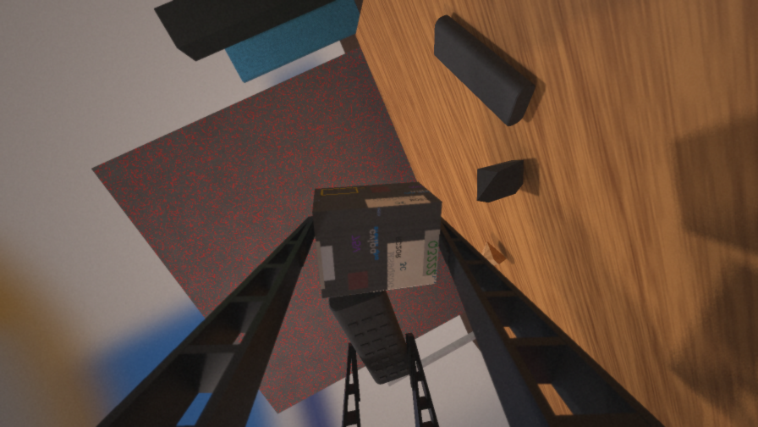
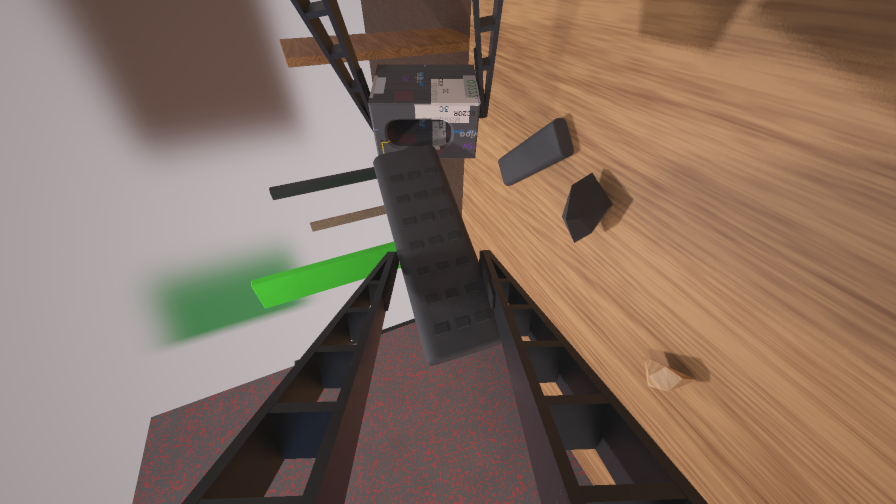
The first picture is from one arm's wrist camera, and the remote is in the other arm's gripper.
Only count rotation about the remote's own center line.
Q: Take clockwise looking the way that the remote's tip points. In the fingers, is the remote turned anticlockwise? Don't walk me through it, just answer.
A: No
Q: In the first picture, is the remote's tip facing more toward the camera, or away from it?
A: Toward
